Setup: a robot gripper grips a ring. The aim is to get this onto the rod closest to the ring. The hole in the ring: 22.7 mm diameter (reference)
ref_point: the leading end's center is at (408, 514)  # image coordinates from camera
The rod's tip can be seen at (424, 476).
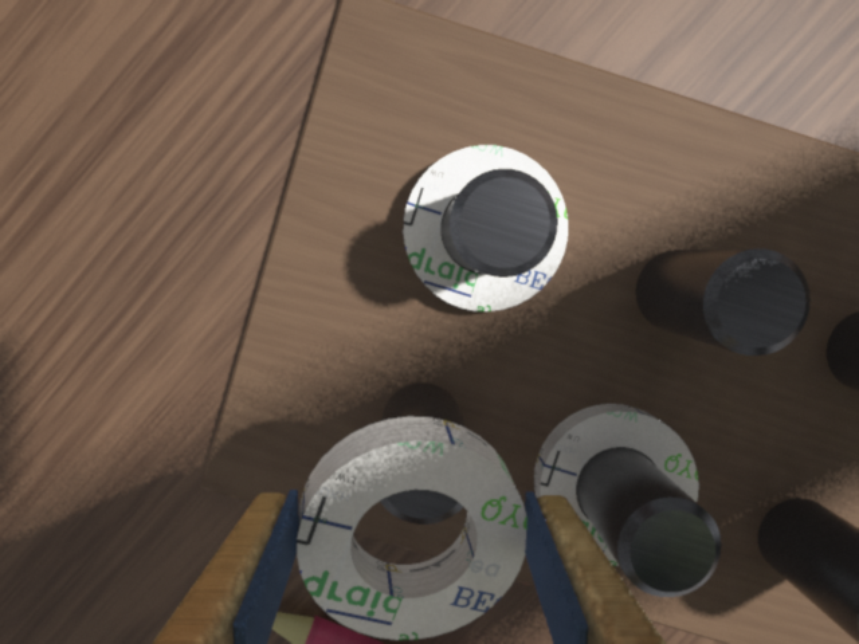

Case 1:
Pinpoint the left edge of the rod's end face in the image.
(380, 477)

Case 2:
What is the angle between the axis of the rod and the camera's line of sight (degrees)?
17.6

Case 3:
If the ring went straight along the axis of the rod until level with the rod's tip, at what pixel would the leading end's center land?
(409, 496)

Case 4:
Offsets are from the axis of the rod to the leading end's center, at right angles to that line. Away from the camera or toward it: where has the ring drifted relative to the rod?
Away from it

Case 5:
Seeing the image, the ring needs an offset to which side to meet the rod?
The right

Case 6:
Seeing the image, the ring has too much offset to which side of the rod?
The left

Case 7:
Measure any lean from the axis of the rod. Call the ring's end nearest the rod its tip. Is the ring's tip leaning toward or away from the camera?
It's leaning toward the camera.

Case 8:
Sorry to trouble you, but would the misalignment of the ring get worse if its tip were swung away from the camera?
No

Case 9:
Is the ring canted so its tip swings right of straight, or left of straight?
Left

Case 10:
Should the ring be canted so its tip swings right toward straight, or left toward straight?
Right
